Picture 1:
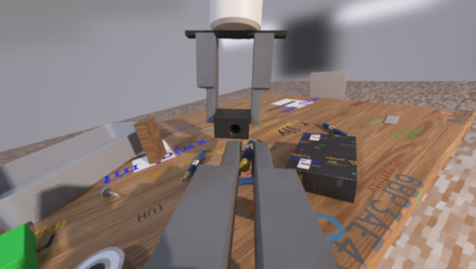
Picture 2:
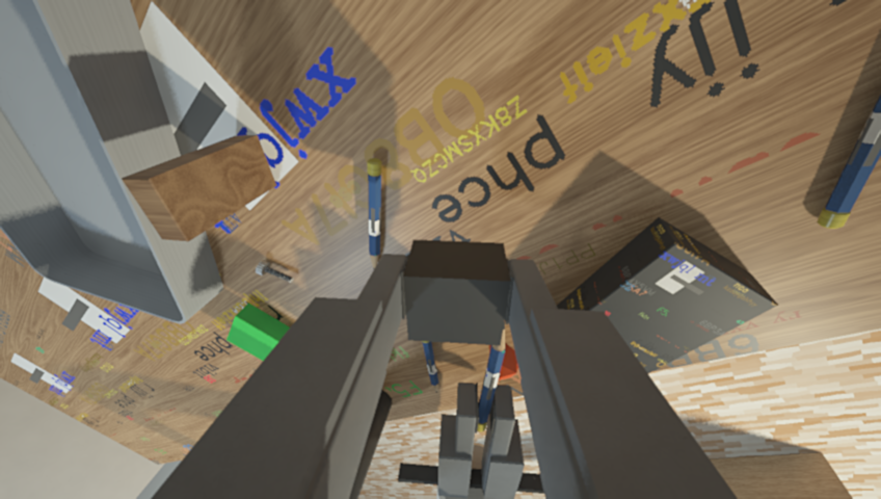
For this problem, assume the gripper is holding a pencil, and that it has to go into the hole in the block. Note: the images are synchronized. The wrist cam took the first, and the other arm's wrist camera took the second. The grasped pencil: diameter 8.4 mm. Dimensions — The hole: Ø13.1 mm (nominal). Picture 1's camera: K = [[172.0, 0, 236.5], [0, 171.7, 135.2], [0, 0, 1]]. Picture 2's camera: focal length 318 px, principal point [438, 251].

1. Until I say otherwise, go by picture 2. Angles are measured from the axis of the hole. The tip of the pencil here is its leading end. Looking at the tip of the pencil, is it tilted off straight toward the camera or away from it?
Away

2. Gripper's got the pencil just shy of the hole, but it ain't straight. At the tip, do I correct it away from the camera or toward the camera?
Toward

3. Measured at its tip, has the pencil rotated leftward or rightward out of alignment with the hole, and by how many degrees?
Rightward, 4°

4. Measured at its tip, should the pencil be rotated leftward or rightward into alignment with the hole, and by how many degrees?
Leftward, 4°

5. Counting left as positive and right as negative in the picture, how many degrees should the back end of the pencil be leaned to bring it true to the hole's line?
-4°

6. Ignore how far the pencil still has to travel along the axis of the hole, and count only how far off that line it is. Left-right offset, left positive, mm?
-21.4 mm

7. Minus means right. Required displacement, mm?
21.4 mm

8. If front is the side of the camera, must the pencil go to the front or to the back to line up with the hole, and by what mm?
To the front, 11.3 mm.

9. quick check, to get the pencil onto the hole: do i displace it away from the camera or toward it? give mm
toward the camera, 11.3 mm
